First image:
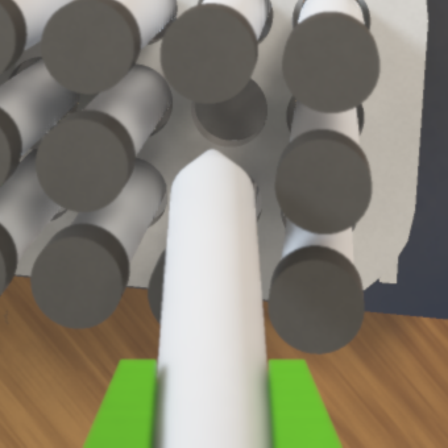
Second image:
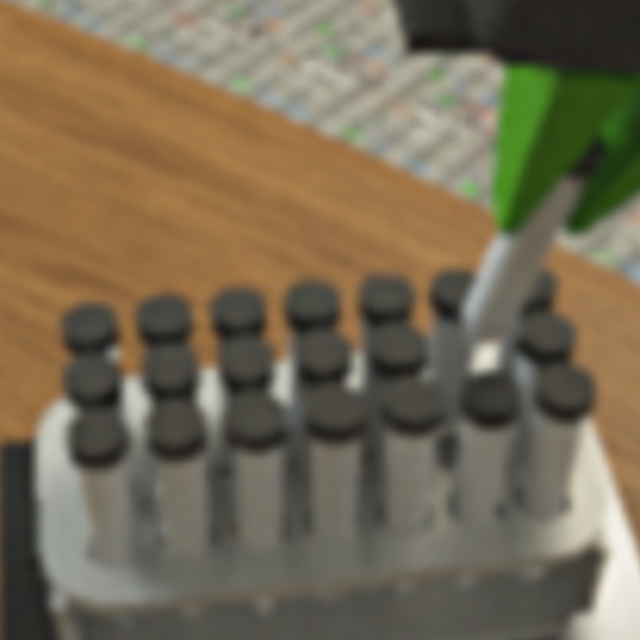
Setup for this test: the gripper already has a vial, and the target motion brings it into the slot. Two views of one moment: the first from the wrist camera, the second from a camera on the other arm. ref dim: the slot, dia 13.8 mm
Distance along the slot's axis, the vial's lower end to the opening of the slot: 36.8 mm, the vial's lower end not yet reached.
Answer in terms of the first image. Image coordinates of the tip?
(212, 158)

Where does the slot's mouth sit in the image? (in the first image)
(229, 109)

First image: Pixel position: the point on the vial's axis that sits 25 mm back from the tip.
(212, 261)

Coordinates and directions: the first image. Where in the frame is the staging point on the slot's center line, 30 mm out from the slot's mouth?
(209, 155)

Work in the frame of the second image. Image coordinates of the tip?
(477, 342)

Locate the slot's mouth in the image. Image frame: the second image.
(459, 453)

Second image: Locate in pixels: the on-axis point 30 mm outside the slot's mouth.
(471, 368)

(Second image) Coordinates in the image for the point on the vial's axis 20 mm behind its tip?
(500, 292)

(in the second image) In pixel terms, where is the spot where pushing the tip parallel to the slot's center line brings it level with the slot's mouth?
(463, 448)

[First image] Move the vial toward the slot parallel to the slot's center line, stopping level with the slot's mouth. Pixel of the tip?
(236, 100)

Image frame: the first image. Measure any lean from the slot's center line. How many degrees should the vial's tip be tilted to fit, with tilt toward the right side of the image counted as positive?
6°

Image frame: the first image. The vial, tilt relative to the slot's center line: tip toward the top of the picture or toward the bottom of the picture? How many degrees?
Up, 13°

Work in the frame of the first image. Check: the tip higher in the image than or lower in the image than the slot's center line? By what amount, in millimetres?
Higher, 1.6 mm

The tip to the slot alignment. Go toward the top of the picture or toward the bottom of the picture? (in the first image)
Down
